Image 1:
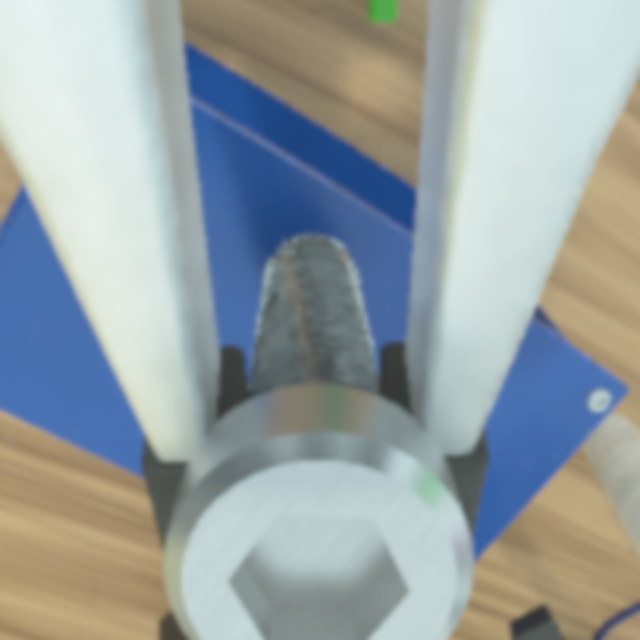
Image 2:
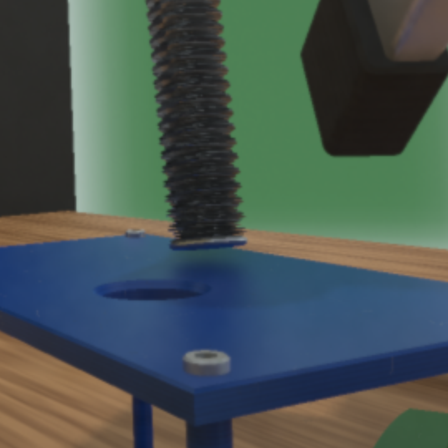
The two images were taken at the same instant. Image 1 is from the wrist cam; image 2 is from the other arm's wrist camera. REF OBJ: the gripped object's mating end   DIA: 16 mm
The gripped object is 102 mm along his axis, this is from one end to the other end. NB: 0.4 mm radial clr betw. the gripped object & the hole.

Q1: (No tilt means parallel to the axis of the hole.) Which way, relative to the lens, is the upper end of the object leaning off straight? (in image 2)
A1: Away from the lens

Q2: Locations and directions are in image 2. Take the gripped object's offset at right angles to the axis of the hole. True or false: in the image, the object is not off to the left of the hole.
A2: True

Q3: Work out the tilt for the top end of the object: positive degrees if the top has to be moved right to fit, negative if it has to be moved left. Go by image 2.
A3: +3°

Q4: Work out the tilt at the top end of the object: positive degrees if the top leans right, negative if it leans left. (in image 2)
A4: -3°

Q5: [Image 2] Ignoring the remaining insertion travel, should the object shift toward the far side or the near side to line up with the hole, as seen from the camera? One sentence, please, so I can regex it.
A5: It should shift toward the near side.

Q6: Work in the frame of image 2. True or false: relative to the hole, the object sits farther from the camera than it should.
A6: True

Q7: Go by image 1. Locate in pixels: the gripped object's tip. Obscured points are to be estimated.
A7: [311, 276]

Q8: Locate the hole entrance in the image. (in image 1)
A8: [318, 430]

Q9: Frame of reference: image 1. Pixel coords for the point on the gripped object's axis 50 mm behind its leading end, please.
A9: [313, 369]

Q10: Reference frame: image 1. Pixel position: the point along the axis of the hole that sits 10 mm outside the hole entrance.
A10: [326, 458]

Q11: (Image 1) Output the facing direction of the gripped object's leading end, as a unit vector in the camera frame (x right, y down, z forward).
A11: [-0.01, -0.47, 0.88]

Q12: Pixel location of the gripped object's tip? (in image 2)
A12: [208, 247]

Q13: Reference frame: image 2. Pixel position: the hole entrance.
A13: [151, 289]

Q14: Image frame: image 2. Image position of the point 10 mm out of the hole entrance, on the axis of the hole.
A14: [149, 228]

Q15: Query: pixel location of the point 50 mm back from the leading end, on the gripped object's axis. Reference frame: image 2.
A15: [183, 8]

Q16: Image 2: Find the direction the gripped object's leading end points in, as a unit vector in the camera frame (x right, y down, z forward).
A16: [0.07, 0.98, -0.21]

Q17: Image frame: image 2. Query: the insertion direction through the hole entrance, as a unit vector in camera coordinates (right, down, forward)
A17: [0.04, 1.00, -0.01]

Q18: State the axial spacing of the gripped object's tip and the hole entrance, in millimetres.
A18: 2.5 mm

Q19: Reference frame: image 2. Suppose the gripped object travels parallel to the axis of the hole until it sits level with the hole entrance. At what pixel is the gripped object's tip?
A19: [209, 260]

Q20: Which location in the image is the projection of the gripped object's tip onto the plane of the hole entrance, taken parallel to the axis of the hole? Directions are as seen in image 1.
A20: [309, 270]
